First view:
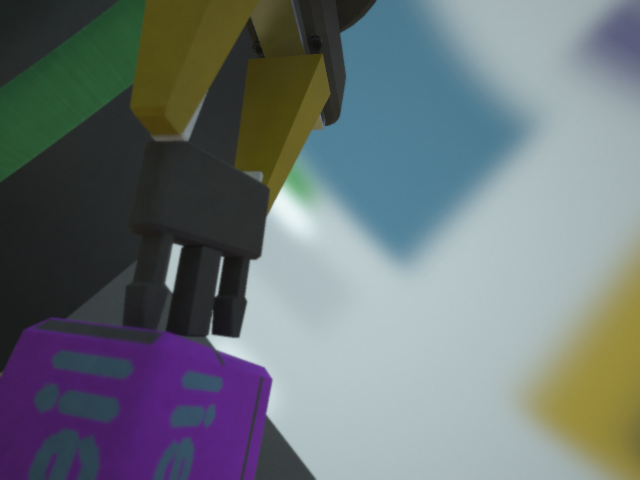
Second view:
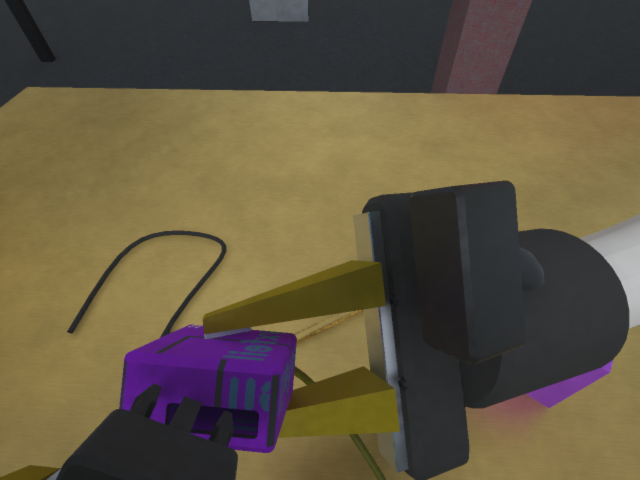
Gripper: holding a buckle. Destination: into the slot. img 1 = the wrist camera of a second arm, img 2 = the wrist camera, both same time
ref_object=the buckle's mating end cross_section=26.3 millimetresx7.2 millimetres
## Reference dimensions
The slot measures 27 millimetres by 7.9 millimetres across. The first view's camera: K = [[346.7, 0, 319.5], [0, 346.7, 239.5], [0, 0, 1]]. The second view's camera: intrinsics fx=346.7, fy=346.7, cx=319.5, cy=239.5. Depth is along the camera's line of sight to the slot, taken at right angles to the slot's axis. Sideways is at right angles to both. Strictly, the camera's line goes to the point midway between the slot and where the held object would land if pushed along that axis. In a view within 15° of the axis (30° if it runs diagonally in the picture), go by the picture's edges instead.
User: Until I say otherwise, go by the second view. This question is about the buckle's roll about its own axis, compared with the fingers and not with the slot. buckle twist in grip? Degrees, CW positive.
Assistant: +20°
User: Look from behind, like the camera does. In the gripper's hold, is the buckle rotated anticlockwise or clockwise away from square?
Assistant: It's rotated clockwise by 20 degrees.
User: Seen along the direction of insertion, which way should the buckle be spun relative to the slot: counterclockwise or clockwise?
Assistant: It should be spun counterclockwise.
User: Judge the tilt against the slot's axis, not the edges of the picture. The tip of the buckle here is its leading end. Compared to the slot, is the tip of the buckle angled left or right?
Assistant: Left.
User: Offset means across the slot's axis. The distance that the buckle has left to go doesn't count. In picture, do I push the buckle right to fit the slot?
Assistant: Yes
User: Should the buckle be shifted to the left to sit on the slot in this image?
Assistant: No
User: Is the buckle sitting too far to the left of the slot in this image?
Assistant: Yes
